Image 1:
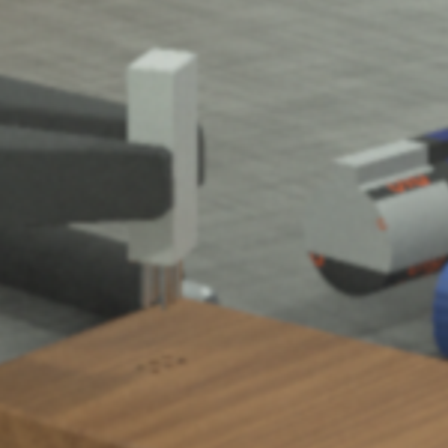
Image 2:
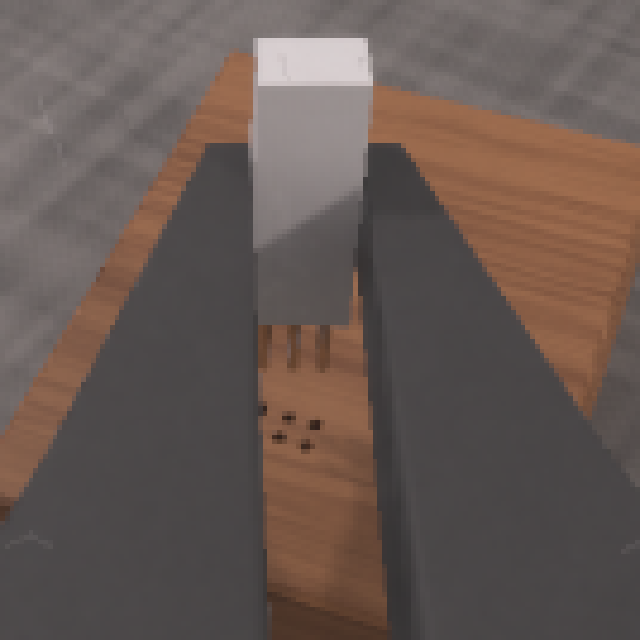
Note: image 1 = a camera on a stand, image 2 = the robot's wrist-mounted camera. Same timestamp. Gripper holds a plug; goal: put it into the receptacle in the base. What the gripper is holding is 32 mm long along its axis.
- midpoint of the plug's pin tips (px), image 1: [162, 302]
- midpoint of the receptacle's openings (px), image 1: [160, 363]
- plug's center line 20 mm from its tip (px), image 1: [162, 151]
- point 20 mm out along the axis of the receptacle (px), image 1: [155, 213]
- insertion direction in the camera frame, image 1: [0.06, 0.98, 0.18]
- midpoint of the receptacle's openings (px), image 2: [283, 426]
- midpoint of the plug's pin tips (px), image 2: [292, 356]
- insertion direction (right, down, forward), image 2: [0.03, 0.73, 0.68]
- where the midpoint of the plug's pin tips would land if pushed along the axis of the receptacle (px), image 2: [288, 420]
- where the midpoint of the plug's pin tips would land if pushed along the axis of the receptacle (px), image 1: [165, 365]

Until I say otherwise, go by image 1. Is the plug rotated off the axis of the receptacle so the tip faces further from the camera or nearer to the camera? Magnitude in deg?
further, 2°

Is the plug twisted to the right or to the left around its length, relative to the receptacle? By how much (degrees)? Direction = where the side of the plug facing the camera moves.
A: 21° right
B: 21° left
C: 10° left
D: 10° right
A

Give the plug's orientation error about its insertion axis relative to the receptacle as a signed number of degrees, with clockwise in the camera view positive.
-21°

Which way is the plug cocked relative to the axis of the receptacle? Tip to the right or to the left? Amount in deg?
left, 2°

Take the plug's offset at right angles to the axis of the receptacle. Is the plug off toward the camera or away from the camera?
toward the camera

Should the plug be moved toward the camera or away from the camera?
away from the camera

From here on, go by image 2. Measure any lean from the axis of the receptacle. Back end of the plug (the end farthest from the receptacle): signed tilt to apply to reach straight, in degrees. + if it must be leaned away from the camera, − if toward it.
-3°

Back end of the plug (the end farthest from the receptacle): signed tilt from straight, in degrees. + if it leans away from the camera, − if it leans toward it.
3°

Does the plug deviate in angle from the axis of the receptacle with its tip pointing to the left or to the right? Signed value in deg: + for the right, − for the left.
-1

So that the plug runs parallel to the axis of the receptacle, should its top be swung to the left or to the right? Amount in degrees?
left, 1°
